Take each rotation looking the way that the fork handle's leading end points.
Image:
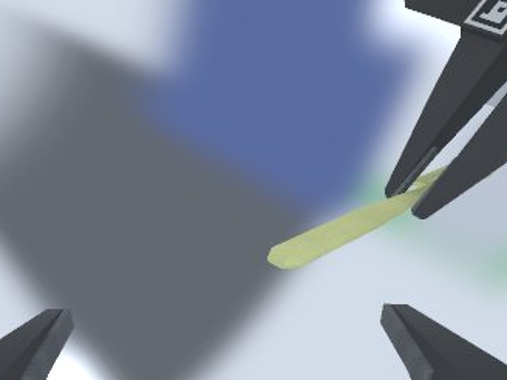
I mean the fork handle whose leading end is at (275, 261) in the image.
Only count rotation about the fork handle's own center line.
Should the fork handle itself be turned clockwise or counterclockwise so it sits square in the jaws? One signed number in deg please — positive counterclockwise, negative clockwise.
15.5

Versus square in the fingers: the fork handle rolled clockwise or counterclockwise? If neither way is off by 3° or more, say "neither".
Clockwise
